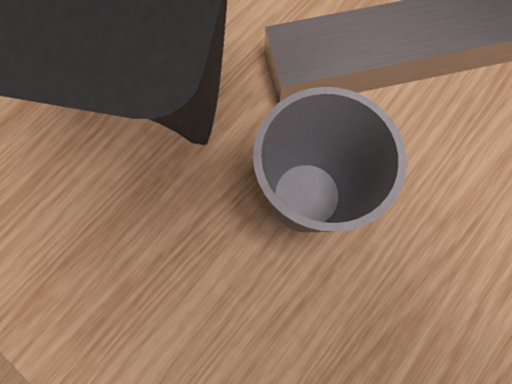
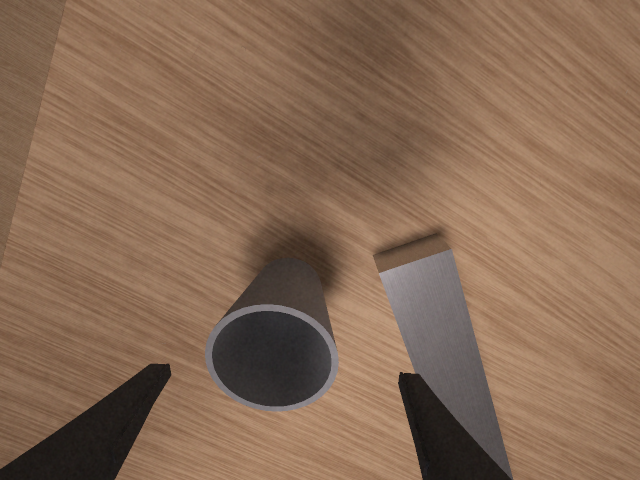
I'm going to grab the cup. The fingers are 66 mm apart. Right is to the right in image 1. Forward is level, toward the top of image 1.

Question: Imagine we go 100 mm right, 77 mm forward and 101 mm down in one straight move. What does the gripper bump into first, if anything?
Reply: The cup
